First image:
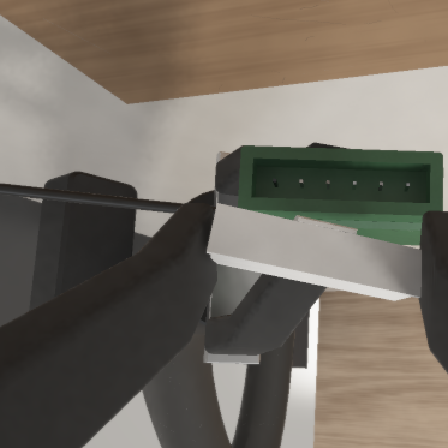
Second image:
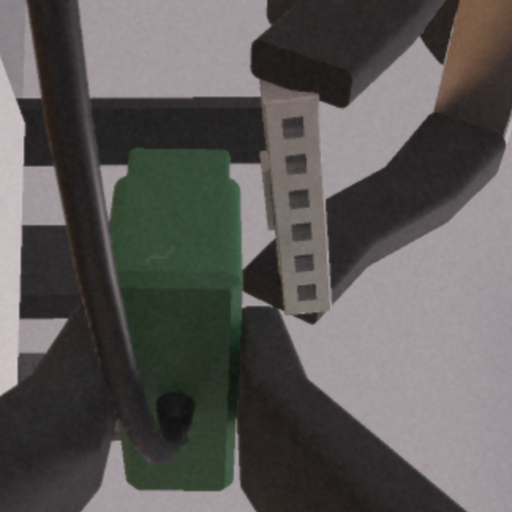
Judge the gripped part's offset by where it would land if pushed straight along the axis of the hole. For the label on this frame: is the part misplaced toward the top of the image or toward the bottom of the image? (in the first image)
Bottom
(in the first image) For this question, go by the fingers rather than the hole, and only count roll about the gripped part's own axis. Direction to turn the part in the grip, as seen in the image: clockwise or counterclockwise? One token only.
counterclockwise
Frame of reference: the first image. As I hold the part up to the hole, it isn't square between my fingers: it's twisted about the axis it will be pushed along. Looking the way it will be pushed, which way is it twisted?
Clockwise
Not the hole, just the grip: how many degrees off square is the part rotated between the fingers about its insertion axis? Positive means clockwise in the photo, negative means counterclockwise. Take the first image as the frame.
9°
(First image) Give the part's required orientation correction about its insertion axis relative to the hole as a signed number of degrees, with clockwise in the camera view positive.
-9°
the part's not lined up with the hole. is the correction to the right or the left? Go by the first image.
to the right
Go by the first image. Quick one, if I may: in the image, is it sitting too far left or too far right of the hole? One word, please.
left
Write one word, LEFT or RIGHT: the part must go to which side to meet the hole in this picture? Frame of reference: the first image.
RIGHT
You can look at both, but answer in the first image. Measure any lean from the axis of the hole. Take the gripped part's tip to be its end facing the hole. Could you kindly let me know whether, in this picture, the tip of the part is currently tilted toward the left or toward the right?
The tip is tilted toward the left.
